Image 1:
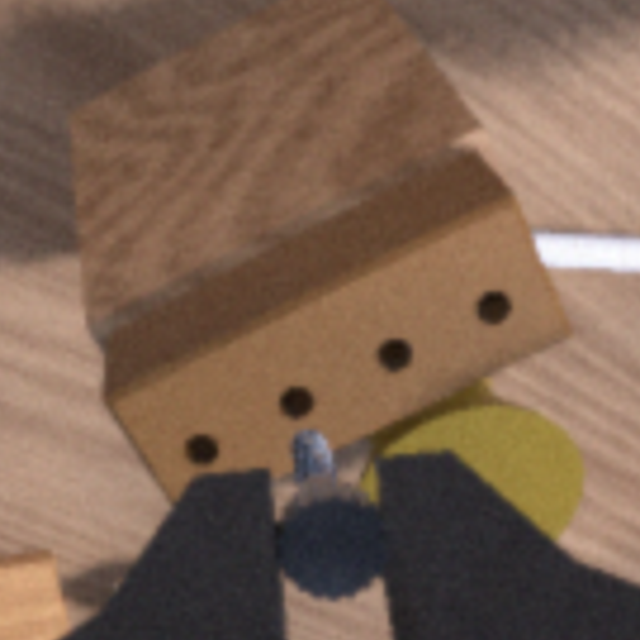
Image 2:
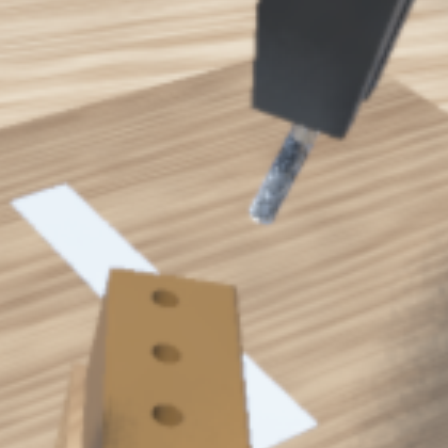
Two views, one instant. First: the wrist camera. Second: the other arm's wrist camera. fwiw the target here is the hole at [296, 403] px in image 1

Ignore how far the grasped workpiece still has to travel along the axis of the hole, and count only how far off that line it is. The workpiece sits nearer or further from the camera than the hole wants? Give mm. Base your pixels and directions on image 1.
Nearer, 8.8 mm.
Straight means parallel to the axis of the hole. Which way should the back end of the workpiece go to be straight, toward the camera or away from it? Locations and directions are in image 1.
Away from the camera, by 11°.
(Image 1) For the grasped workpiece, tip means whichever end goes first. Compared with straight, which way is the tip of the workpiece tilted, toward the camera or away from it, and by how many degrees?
Away from the camera, 11°
